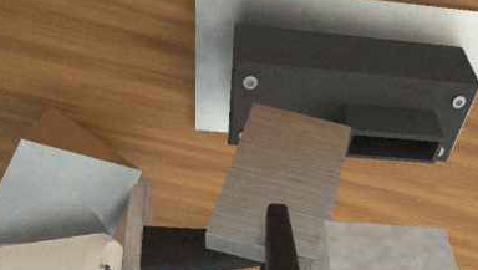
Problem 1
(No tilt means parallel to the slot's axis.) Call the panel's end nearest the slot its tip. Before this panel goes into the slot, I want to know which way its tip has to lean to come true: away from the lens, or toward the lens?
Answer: Away from the lens

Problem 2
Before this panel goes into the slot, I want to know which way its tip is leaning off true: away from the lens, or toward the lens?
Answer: Toward the lens

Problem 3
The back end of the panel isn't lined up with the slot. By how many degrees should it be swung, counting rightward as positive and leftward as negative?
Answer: +16°

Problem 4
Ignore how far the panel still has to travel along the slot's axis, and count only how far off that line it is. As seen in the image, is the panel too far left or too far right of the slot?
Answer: Too far left

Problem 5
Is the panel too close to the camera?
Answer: Yes.
